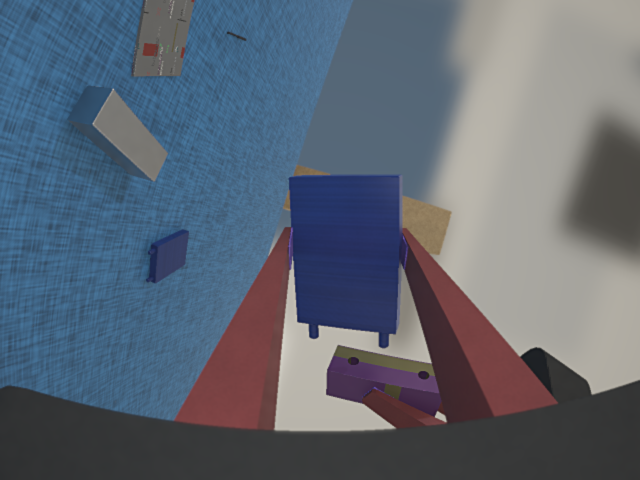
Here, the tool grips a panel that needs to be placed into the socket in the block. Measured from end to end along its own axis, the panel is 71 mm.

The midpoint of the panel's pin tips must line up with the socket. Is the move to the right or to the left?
Right

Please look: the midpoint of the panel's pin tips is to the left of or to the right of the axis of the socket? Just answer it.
Left

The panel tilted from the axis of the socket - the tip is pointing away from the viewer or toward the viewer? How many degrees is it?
Toward, 14 degrees

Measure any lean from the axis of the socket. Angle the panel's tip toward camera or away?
away

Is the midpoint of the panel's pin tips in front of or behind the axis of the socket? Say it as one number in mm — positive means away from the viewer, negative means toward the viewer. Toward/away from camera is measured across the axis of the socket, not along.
6.0

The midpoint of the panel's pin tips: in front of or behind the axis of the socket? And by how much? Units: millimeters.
Behind, 6.0 mm

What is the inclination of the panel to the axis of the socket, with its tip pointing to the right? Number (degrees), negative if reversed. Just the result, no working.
5

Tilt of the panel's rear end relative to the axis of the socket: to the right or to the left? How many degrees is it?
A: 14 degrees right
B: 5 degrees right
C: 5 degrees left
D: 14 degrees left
C

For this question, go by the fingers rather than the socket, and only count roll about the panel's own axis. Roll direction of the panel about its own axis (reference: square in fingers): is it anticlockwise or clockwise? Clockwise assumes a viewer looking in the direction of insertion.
Clockwise

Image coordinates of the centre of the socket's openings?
(388, 368)

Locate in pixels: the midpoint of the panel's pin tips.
(347, 342)

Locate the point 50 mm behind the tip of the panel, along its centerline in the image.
(346, 230)

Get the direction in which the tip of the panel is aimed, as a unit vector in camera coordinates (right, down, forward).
[0.04, 0.97, 0.24]

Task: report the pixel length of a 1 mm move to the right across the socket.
2.3

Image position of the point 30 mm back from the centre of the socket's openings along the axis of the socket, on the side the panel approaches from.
(398, 316)

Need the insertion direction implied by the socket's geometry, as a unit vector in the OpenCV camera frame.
[0.00, 0.88, 0.47]

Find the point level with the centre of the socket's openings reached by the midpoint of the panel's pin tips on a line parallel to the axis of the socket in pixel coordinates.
(347, 353)

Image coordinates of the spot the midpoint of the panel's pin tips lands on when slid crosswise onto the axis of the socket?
(390, 357)
